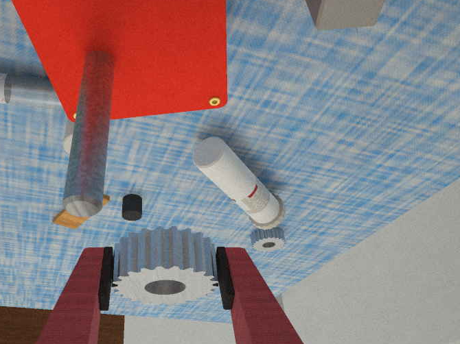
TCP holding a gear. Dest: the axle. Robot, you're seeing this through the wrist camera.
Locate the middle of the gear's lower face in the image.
(164, 250)

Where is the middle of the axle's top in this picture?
(81, 209)

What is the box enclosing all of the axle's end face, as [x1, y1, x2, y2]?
[65, 200, 97, 217]

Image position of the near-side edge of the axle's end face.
(80, 200)

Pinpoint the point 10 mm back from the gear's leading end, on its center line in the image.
(165, 282)

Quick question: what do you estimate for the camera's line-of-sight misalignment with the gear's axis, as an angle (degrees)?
64°

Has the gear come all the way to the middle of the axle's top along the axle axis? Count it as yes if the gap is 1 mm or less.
no

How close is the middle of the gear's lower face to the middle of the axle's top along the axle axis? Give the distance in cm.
0.73 cm

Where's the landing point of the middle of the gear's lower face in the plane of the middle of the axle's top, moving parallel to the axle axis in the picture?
(164, 229)

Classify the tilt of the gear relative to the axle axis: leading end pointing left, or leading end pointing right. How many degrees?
0°

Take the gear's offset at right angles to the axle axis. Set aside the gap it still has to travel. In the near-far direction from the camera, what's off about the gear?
It's too far from the camera.

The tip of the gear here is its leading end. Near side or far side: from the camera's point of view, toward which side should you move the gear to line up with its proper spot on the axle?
Near side
